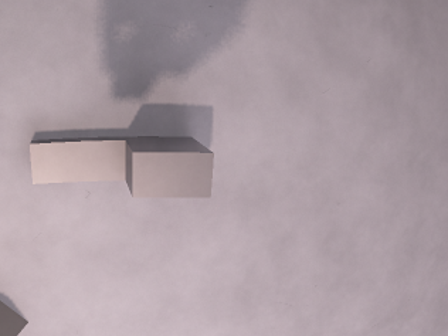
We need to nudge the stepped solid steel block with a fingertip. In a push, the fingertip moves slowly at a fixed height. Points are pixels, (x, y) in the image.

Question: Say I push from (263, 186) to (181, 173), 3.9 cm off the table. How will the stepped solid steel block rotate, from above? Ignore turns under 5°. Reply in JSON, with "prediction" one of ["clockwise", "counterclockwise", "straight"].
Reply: {"prediction": "straight"}
